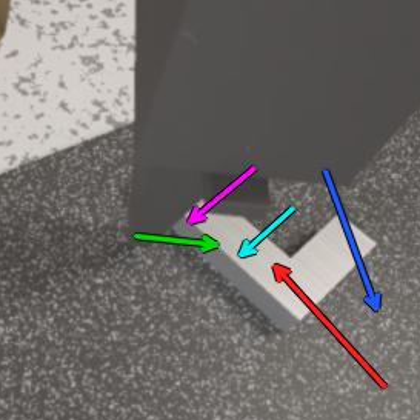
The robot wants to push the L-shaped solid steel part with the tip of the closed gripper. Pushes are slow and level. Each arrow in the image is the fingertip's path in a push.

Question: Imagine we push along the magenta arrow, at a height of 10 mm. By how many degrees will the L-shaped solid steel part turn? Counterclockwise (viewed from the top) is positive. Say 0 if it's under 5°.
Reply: 25
